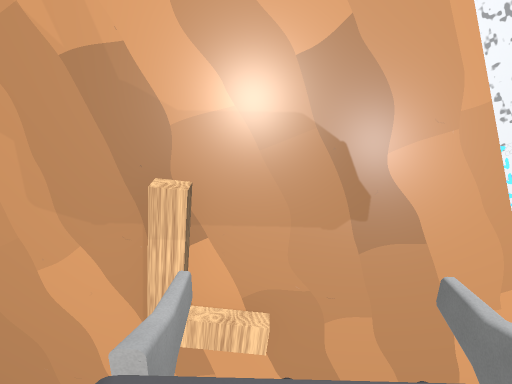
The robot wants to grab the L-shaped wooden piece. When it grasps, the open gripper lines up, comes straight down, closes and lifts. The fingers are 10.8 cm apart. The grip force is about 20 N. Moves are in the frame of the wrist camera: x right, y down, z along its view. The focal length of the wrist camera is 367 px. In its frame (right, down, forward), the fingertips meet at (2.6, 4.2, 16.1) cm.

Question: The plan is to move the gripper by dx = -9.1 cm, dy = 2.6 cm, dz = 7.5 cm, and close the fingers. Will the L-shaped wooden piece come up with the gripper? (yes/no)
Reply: yes

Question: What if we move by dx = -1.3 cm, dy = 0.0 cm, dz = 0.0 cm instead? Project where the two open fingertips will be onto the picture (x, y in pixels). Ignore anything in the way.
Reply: (162, 285) and (408, 291)
